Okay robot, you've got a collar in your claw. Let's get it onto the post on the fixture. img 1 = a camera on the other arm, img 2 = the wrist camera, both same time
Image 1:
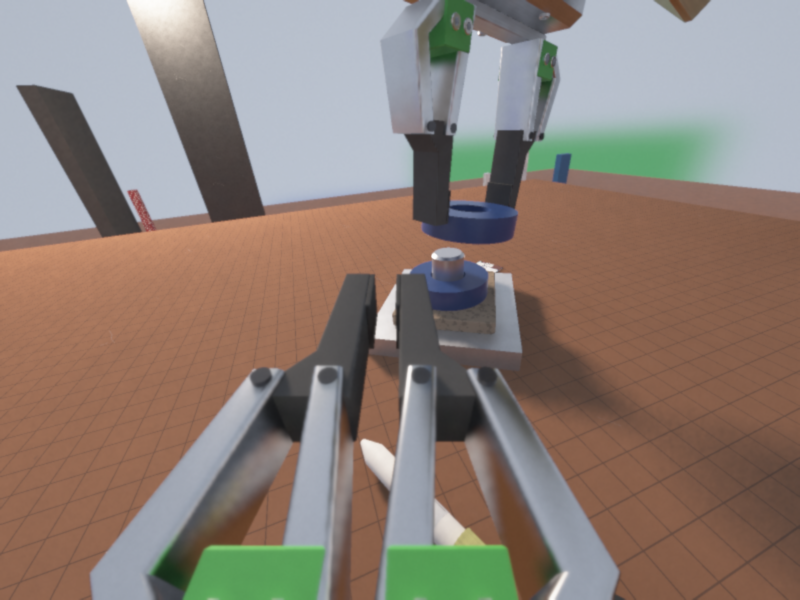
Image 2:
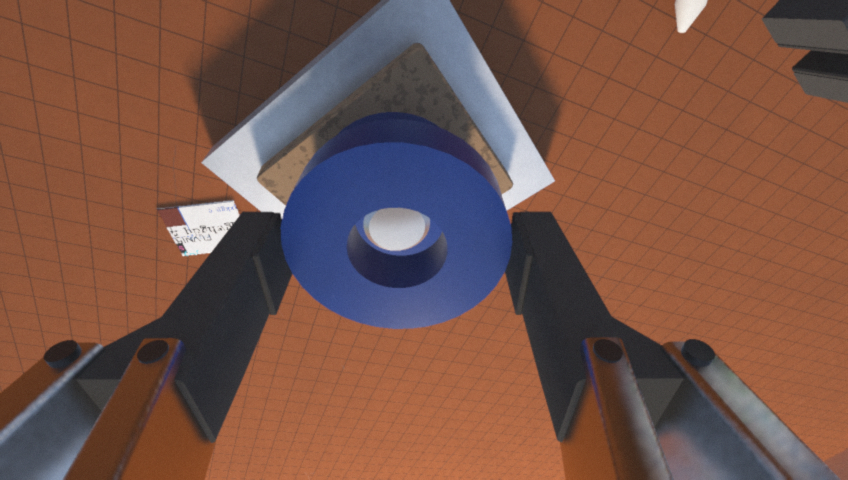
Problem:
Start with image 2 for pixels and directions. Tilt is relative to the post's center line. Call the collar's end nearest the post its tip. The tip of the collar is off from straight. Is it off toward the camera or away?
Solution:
away

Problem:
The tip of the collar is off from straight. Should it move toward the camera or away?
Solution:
toward

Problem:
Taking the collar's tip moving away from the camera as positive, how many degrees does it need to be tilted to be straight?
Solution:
-2°

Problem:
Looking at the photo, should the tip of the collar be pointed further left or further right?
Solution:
It should be pointed further left.

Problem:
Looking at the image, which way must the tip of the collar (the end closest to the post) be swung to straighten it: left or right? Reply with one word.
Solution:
left

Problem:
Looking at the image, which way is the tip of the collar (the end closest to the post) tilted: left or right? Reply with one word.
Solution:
right

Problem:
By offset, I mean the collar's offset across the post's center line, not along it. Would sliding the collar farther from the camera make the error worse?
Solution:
No

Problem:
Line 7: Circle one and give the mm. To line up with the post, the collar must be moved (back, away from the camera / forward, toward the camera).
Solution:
Back, away from the camera, 17.3 mm

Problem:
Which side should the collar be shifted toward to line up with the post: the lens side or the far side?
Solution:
the far side
